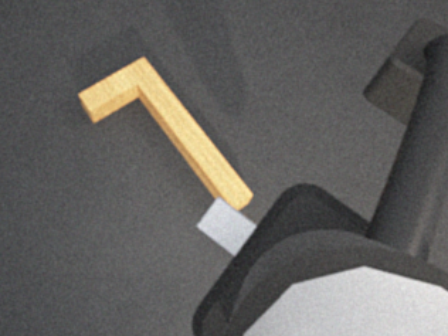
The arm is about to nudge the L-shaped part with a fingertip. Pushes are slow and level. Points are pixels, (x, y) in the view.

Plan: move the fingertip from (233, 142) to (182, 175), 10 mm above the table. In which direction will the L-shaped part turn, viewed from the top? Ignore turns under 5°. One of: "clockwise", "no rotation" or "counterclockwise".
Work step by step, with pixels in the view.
In the view, it goes mostly left.
The center of mass is at (166, 124).
The push's line passes below the center of mass.
Pushing left, below the center of mass, turns it clockwise.
Answer: clockwise
